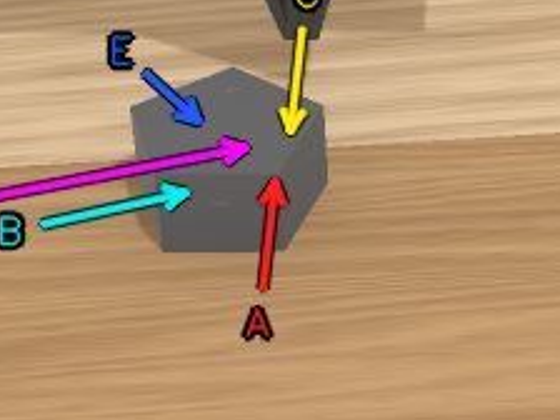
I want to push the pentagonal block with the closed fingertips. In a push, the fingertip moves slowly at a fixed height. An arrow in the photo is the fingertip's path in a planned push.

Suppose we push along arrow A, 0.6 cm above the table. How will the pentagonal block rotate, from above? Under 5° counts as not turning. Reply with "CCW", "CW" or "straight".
CCW

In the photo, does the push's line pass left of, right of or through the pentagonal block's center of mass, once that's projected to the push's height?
Right of it

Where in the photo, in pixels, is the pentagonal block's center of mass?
[227, 163]

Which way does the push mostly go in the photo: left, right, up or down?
up
